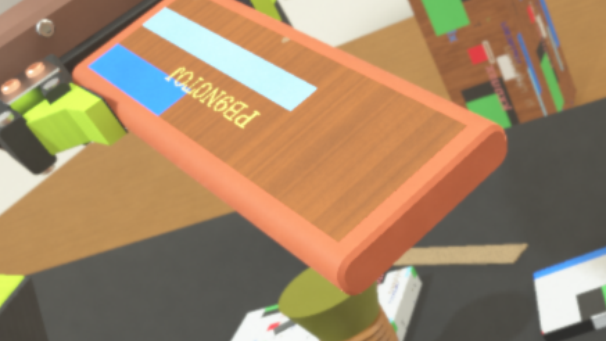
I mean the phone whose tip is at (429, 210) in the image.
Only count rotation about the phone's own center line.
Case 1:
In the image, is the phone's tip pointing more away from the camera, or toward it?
toward
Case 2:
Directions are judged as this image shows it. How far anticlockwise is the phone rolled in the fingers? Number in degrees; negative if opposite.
2
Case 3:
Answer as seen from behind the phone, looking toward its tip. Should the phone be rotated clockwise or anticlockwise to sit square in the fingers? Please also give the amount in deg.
anticlockwise, 2°
